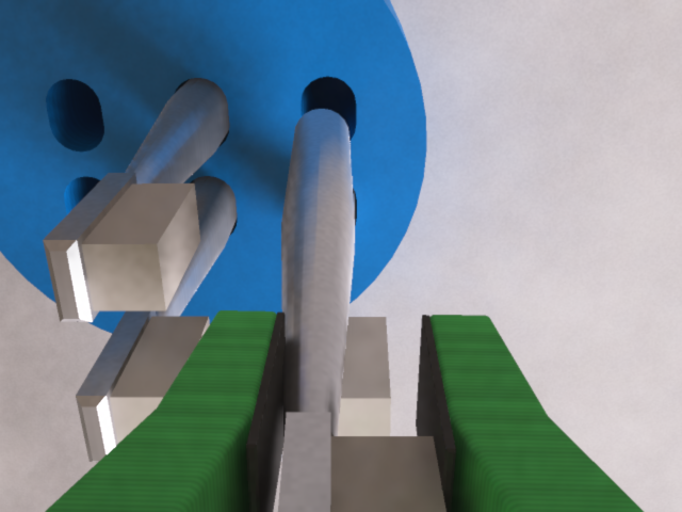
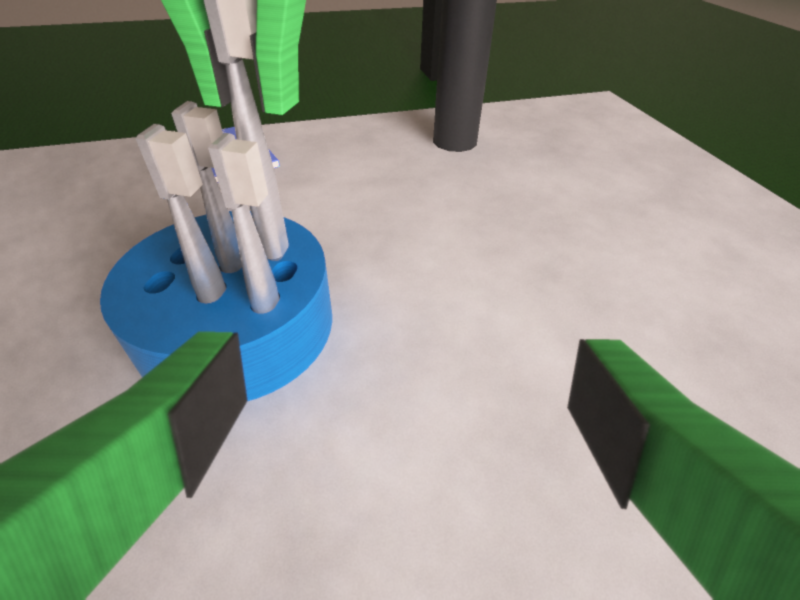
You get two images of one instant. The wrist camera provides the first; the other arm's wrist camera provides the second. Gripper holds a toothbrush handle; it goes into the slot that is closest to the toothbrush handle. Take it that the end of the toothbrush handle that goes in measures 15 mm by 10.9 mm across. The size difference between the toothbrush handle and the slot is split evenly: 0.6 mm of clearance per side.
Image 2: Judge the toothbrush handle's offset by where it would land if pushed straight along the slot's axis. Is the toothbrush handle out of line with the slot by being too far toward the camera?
Yes
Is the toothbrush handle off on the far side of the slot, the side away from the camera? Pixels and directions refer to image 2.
No
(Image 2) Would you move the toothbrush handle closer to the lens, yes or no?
No
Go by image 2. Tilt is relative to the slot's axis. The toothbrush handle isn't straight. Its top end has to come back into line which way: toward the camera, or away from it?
away
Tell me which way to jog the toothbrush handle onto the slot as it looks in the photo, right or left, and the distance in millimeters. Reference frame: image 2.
Right, 1.7 millimeters
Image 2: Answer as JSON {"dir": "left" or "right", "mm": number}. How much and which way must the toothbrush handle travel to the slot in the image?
{"dir": "right", "mm": 1.7}
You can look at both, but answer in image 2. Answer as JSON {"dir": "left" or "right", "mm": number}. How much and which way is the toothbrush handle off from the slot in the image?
{"dir": "left", "mm": 1.7}
